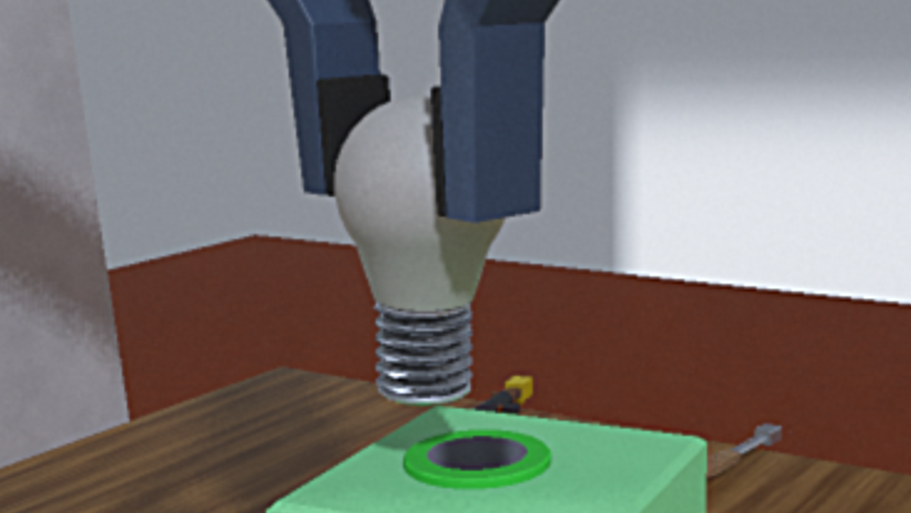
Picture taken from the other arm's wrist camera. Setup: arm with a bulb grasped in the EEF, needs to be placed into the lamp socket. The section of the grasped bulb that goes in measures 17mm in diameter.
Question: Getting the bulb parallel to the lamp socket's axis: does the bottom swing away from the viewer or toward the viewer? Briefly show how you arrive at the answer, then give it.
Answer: If it were straight, the bulb would be seen about 73° from end-on
It's seen about 69° from end-on
Its tail end leans 73 - 69 = 4° toward the viewer, so its bottom points away from the viewer
So: toward
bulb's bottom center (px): [424, 389]
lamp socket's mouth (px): [477, 452]
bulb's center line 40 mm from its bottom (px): [422, 159]
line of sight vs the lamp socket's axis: 70°
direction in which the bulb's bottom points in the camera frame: [-0.03, 0.91, 0.42]
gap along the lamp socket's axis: 12.2 mm
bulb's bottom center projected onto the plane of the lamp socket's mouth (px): [428, 454]
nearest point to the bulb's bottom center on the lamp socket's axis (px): [474, 387]
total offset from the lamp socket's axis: 8.9 mm
